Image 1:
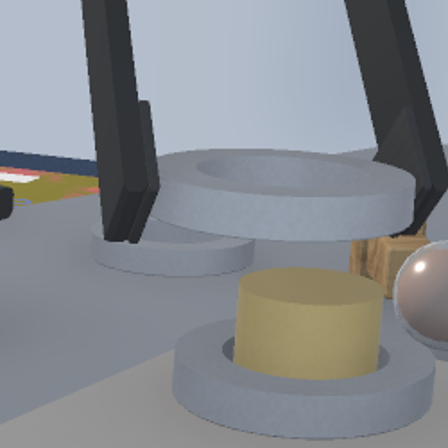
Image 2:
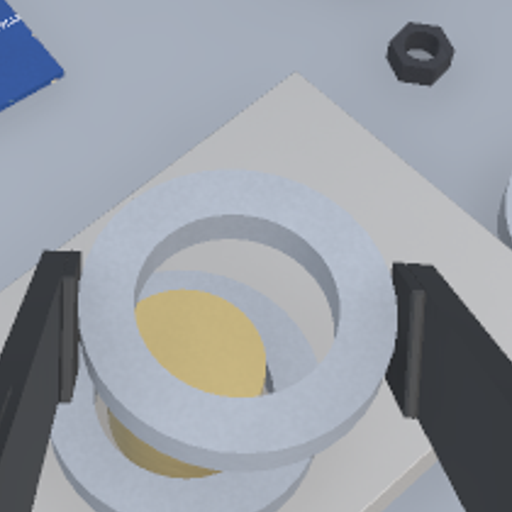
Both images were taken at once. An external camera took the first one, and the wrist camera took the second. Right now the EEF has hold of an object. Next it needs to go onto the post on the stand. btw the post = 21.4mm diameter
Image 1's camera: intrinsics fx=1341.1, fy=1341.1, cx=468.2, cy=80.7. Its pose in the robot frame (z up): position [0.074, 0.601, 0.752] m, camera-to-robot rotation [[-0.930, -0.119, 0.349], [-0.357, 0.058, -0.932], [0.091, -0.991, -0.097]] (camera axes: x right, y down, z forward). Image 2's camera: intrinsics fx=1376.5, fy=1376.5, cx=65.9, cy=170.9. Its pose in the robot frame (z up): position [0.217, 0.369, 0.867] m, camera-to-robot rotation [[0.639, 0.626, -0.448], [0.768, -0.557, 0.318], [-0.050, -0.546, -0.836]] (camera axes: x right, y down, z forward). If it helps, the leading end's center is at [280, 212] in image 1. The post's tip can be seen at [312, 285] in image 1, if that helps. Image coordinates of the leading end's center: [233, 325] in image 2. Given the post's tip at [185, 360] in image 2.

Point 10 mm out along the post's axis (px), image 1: [317, 219]
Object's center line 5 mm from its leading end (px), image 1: [282, 178]
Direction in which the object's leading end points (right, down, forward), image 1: [-0.08, 0.99, 0.10]
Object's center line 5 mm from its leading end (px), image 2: [235, 306]
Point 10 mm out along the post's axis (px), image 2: [186, 326]
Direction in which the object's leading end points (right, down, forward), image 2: [0.04, 0.54, 0.84]
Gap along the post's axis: 11 mm
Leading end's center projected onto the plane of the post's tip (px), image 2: [229, 363]
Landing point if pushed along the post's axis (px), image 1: [274, 286]
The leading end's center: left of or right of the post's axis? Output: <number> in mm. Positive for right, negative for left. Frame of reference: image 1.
-6
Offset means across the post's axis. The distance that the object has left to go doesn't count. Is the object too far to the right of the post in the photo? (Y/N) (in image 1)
N
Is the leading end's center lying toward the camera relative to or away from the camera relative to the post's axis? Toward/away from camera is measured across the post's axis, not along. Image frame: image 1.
Toward
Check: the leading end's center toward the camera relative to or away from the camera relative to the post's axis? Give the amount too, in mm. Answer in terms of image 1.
Toward, 2 mm
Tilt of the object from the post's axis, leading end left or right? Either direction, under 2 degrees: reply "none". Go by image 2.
none
